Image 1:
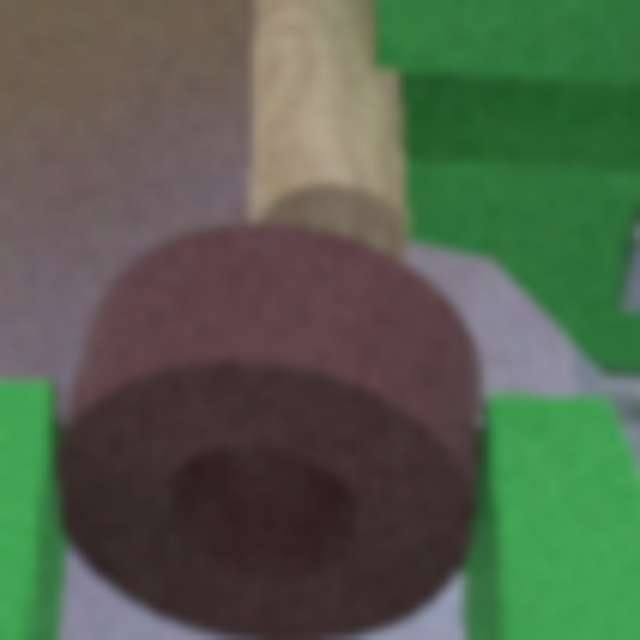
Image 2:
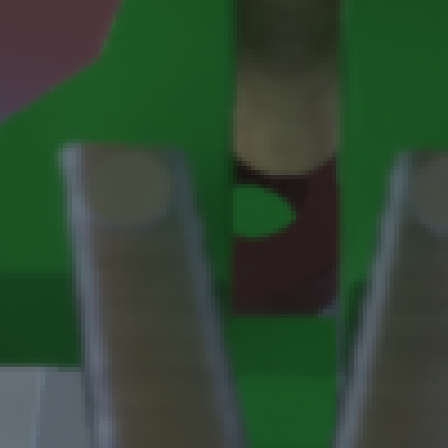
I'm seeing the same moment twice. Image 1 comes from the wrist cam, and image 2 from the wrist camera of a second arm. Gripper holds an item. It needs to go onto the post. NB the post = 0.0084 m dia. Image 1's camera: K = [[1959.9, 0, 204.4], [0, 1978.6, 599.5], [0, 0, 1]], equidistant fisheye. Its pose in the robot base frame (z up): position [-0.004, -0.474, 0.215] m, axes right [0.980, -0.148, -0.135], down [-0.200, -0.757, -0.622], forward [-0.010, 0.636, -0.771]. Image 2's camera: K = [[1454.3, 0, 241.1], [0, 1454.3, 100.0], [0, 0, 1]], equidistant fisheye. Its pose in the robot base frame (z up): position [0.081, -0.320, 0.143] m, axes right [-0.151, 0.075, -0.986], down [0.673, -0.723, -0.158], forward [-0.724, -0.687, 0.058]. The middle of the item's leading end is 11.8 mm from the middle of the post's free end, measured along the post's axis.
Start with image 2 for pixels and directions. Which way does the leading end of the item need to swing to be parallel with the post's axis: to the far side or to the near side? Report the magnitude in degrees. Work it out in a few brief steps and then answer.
Leading end at (250, 185)
10 mm back along its center line: (246, 237)
If it were straight, that would be at (250, 247)
The difference has a component of 10.3 px to the far side
At about 9.86 px/mm, that's 10.3 / 9.86 = 1.0 mm
Its rear end leans asin(1.0 / 10) = 6° that way, so its leading end points to the near side
Answer: 6 degrees to the far side
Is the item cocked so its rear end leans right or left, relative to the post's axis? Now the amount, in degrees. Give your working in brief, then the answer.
Leading end at (250, 185)
10 mm back along its center line: (246, 237)
If it were straight, that would be at (250, 247)
The difference has a component of 4.5 px left
At about 11.47 px/mm, that's 4.5 / 11.47 = 0.4 mm
Its rear end leans asin(0.4 / 10) = 2° that way, so its leading end points right
Answer: 2 degrees left
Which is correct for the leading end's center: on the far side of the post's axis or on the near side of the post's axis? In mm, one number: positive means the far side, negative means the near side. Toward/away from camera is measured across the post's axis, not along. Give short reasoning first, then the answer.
Image 2: leading end at (250, 185), post at (284, 127)
Image 1: leading end at (282, 371), post at (329, 242)
Let g be the gap along the axis, d the offset away from image 2's camera, and s the offset to the right in image 2
s ≈ -2.6 mm
In image 2 it looks 4.8 mm out along the axis: 0.58 g - 0.82 d - 0.02 s = 4.8
In image 1 it looks -2.3 mm across the axis (right is positive): -1.0 d - 0.06 s = -2.3
Solving: g = 11.7 mm, d = 2.5 mm
Answer: +2.5
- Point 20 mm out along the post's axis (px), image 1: (332, 542)
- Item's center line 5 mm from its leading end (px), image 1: (271, 448)
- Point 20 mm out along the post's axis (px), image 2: (280, 263)
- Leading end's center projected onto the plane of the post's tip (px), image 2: (250, 100)
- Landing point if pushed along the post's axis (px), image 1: (284, 205)
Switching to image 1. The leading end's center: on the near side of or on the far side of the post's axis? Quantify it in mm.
2.7 mm to the near side
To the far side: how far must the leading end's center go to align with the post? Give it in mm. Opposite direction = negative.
+2.7
